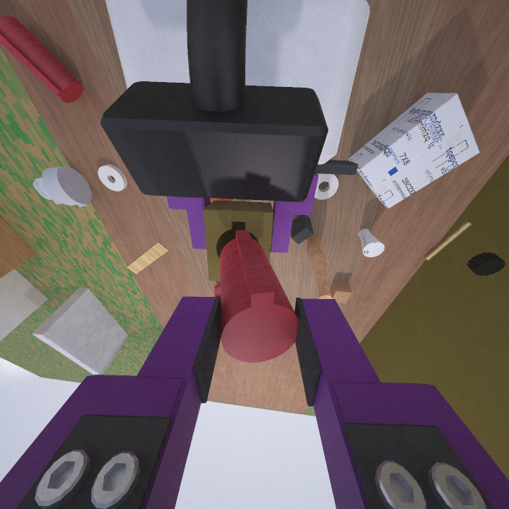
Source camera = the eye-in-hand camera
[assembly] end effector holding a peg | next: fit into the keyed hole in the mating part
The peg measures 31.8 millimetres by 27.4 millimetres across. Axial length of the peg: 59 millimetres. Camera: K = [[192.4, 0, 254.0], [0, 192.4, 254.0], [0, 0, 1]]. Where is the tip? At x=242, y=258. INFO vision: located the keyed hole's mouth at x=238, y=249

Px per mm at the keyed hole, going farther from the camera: 1.4
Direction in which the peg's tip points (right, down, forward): [-0.17, -0.43, 0.89]
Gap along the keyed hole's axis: 9.2 mm
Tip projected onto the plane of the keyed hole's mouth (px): x=243, y=251

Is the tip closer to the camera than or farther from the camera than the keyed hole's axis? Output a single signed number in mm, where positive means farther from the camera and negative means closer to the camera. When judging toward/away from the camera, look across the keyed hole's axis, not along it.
0.8

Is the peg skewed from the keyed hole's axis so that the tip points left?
Yes

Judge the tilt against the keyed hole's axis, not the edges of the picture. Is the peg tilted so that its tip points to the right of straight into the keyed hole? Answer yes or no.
no

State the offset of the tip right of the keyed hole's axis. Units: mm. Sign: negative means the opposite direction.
3.8
